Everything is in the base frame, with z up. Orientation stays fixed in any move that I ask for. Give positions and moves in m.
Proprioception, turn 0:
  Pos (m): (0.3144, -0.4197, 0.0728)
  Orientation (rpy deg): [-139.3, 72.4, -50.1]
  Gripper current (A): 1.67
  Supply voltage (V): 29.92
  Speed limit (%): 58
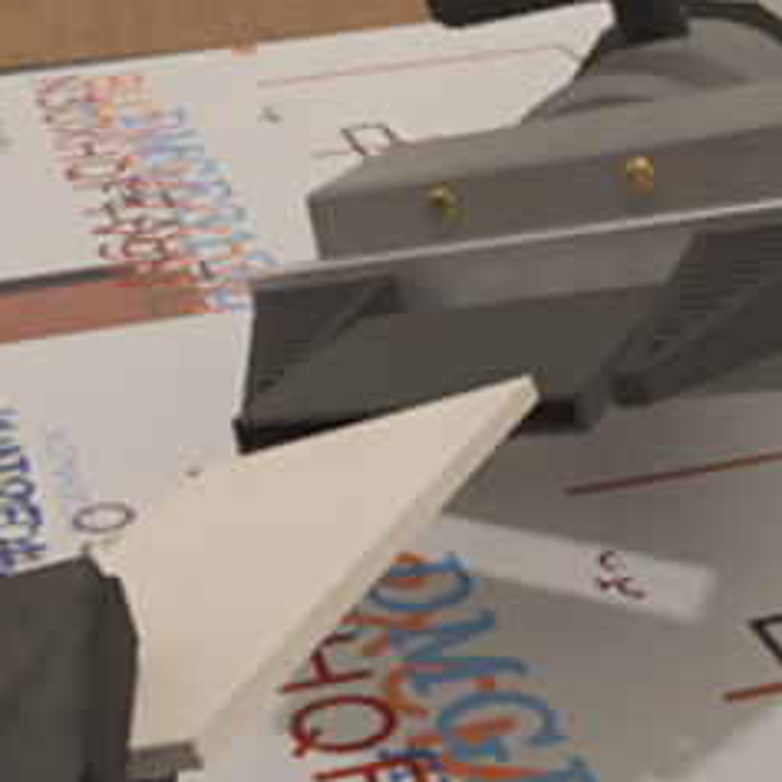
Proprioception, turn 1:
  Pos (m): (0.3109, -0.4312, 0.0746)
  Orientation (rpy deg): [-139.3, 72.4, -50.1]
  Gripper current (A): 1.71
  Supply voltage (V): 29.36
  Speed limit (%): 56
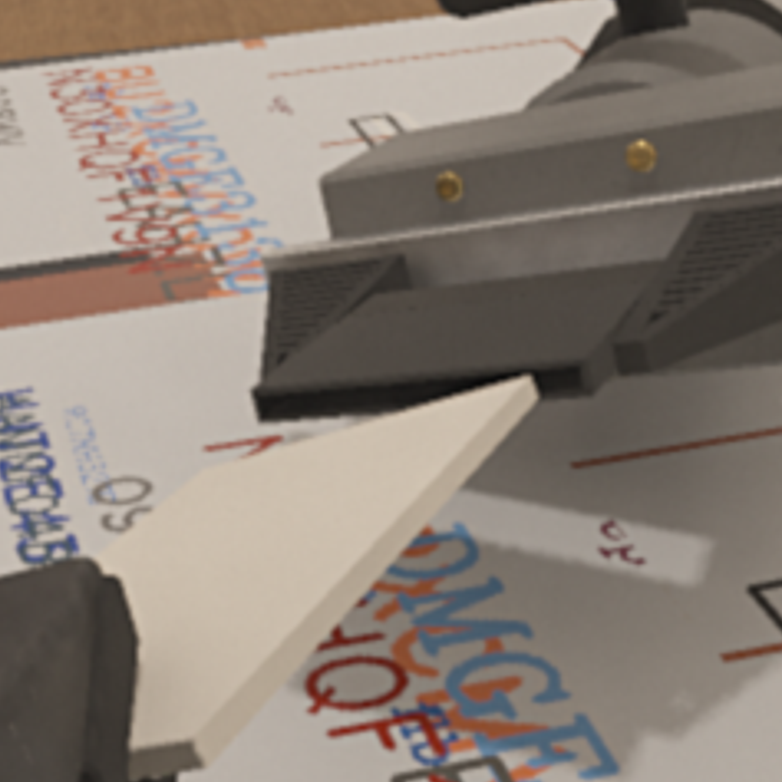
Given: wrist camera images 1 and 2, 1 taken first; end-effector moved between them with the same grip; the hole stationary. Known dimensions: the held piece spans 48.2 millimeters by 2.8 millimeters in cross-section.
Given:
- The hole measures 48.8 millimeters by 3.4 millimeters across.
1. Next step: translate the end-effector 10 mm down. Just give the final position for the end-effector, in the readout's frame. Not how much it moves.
(0.3109, -0.4312, 0.0646)
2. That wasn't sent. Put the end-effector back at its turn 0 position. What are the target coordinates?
(0.3144, -0.4197, 0.0728)
